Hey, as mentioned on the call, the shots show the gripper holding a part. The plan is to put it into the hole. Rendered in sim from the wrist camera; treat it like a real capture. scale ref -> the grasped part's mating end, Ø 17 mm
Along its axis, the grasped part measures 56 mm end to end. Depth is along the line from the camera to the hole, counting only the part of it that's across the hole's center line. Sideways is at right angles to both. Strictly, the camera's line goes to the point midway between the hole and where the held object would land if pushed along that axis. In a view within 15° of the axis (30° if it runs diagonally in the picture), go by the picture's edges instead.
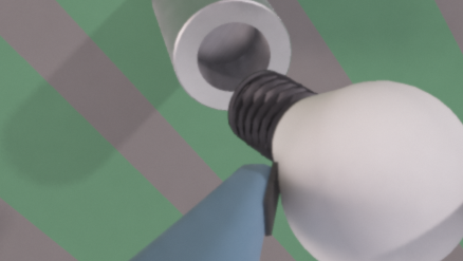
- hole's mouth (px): (234, 57)
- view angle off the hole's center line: 26°
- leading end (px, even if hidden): (258, 105)
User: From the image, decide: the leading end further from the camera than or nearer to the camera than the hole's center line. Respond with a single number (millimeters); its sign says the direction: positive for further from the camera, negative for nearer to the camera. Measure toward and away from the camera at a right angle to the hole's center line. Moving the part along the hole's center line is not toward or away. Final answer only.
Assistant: +0.1
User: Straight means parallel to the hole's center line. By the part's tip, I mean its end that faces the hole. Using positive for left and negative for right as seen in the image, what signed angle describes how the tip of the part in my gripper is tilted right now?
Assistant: 20°
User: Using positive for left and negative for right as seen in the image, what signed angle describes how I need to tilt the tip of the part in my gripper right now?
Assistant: -20°
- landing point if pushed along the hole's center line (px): (234, 58)
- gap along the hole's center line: 25.6 mm
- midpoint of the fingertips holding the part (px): (377, 175)
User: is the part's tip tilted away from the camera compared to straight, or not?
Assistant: no
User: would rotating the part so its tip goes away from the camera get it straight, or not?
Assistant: yes
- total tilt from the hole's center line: 21°
